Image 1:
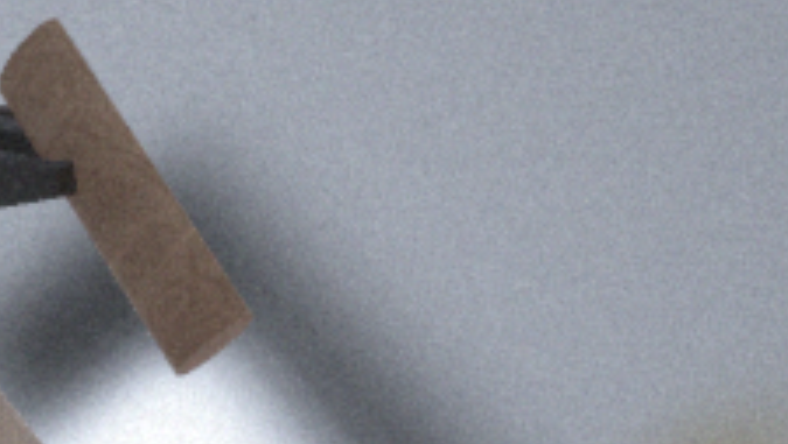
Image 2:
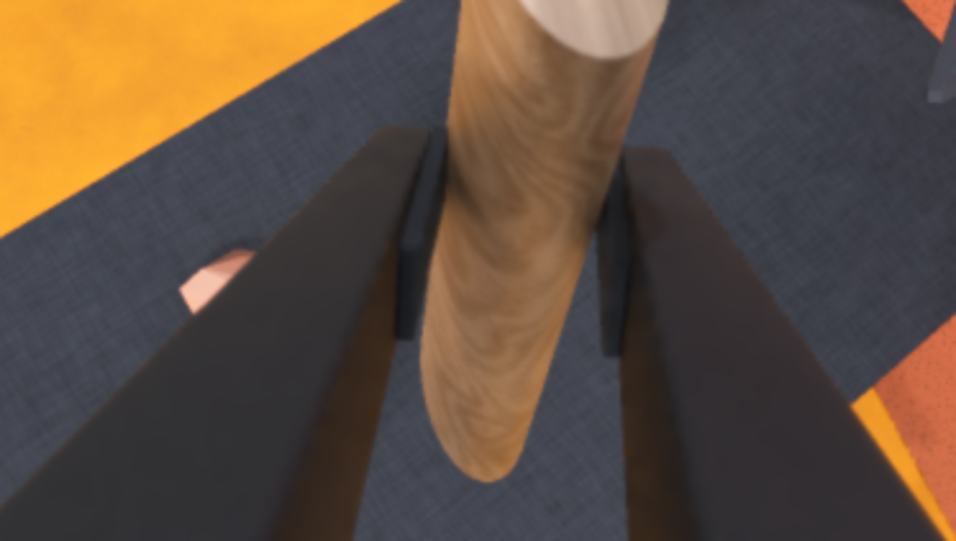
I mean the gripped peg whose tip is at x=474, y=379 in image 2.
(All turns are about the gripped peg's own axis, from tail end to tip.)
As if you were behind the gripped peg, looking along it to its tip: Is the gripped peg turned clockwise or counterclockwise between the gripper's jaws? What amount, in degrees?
Counterclockwise, 15°

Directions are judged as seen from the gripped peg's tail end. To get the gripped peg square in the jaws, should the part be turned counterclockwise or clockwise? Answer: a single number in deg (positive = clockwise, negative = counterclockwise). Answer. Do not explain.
15

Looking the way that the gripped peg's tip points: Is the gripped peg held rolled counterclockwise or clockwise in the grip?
Counterclockwise

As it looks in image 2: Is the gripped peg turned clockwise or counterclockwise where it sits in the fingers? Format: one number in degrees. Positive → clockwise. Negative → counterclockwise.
-15

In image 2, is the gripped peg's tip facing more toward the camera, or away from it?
Away
